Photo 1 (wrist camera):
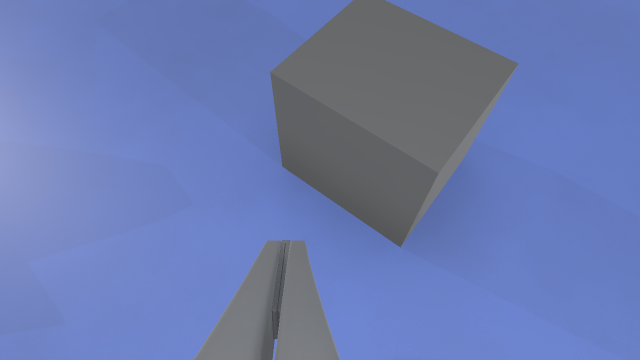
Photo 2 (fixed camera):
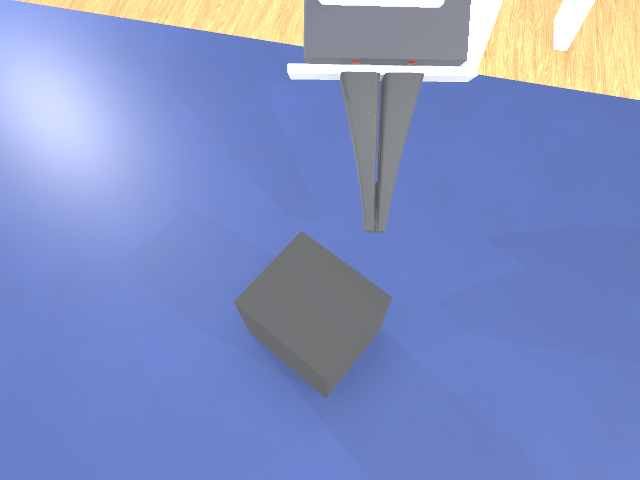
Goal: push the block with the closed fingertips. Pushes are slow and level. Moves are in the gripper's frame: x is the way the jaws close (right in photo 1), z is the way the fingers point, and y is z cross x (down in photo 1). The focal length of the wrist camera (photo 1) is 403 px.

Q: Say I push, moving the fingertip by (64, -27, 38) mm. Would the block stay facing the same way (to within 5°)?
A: No.

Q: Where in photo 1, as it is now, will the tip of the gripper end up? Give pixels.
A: (448, 144)

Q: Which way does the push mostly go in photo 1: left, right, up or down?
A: right
